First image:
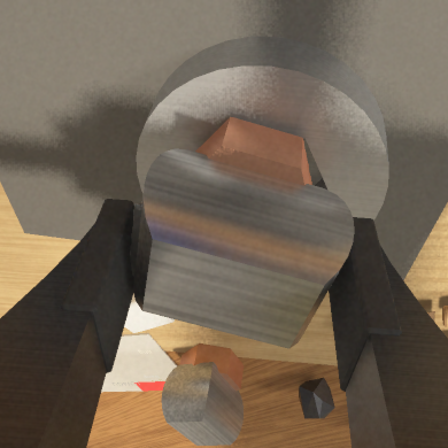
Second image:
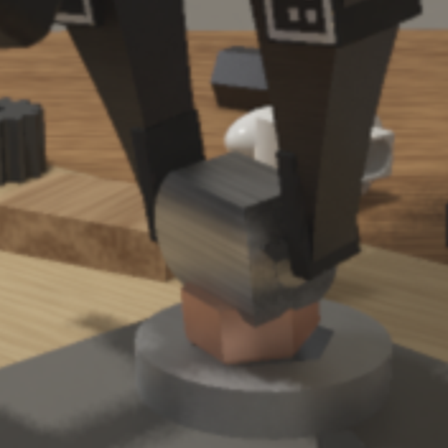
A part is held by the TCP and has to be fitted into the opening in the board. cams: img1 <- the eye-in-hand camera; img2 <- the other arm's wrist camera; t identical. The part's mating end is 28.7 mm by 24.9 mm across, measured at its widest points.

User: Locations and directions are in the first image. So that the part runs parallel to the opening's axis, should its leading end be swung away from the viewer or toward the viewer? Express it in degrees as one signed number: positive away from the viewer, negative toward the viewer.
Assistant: -8
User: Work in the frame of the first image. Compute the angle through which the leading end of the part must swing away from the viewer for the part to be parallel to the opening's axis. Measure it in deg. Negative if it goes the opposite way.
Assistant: -8
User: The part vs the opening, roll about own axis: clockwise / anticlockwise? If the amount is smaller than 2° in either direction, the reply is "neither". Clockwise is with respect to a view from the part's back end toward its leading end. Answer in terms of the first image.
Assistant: Clockwise
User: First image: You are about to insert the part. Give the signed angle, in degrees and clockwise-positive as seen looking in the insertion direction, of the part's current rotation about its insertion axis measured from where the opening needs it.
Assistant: +10°
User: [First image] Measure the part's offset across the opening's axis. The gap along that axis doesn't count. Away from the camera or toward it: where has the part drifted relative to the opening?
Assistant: Toward it
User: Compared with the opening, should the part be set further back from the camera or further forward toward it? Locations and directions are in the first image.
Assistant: Further back
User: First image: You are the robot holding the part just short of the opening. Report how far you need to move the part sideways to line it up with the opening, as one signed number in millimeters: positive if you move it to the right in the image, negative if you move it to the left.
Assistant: +2.0 mm
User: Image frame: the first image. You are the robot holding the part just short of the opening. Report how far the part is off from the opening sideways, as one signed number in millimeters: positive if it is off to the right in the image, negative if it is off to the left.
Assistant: -2.0 mm
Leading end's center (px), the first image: x=250, y=178
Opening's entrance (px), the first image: x=258, y=188
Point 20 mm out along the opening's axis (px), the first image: x=247, y=256
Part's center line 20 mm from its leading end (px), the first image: x=239, y=237
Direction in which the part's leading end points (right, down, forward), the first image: [0.14, -0.72, 0.68]
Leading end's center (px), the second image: x=253, y=333
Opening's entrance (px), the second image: x=263, y=337
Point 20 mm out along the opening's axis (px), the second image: x=265, y=249
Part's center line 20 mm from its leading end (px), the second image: x=245, y=248
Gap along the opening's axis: 2.8 mm
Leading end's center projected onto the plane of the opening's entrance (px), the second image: x=253, y=345
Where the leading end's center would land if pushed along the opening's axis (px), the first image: x=252, y=170
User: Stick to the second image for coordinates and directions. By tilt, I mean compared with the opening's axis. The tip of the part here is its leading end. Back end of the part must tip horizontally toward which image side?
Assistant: Right
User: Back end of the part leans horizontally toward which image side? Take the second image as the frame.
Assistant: Left
